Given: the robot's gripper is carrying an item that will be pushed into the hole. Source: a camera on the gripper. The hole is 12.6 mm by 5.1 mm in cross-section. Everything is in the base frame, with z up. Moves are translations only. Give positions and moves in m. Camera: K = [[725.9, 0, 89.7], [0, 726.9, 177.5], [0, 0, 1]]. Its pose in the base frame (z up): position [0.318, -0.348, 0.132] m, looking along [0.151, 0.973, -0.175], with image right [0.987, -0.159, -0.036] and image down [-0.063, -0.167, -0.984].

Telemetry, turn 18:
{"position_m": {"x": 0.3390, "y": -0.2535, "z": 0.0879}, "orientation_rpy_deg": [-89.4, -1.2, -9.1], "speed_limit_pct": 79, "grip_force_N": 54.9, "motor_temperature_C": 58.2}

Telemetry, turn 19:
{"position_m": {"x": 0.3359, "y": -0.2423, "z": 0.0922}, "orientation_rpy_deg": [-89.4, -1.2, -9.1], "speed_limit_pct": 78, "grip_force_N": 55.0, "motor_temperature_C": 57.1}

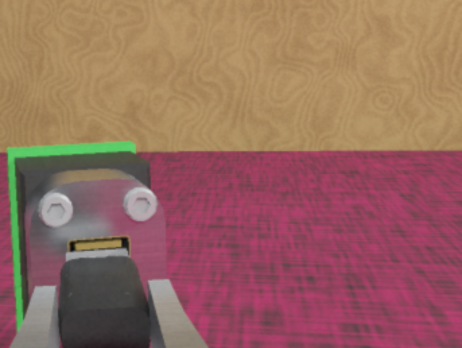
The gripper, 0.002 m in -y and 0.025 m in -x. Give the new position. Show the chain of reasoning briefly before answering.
Now at {"x": 0.3359, "y": -0.2423, "z": 0.0922}
Move by {"x": -0.0250, "y": -0.0020, "z": 0.0000}
x: 0.3359 - 0.0250 = 0.3109
y: -0.2423 - 0.0020 = -0.2443
z: 0.0922 + 0.0000 = 0.0922
Answer: {"x": 0.3109, "y": -0.2443, "z": 0.0922}
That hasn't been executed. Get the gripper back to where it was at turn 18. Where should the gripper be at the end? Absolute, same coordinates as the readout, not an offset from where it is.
{"x": 0.3390, "y": -0.2535, "z": 0.0879}
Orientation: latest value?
[-89.4, -1.2, -9.1]
